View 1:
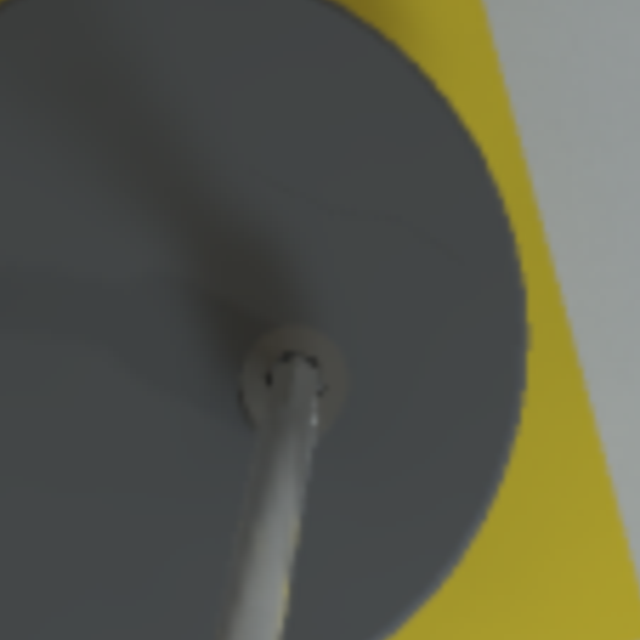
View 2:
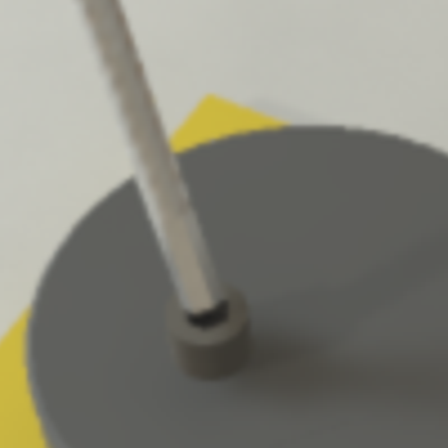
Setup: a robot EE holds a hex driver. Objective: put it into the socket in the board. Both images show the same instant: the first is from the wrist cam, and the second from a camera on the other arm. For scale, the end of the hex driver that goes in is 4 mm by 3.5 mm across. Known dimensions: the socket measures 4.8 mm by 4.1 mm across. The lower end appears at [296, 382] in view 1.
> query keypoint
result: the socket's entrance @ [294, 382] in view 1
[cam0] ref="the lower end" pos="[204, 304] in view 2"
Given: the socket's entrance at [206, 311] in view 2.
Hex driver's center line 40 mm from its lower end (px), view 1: [252, 615]
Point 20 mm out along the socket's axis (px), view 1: [313, 335]
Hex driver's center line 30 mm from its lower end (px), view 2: [100, 12]
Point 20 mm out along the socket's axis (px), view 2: [184, 171]
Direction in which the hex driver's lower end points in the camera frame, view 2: [0.23, 0.87, 0.44]
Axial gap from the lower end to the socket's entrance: 1.0 mm
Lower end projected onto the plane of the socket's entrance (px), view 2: [205, 311]
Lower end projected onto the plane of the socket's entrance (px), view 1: [295, 384]
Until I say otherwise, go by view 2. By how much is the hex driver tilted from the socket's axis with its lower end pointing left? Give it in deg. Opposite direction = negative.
-10
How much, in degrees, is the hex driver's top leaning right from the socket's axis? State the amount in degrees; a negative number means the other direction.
-10
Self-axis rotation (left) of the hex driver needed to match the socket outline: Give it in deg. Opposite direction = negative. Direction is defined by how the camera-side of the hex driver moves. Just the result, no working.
-22
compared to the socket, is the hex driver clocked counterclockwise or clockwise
clockwise
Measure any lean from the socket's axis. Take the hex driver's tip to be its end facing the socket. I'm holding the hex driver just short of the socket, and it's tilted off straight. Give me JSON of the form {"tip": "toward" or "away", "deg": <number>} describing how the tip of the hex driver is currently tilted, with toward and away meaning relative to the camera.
{"tip": "toward", "deg": 28}
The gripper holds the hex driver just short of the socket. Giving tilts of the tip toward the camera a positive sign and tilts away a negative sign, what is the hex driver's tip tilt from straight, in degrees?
+28°
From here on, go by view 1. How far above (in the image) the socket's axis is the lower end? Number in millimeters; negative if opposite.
-0.1
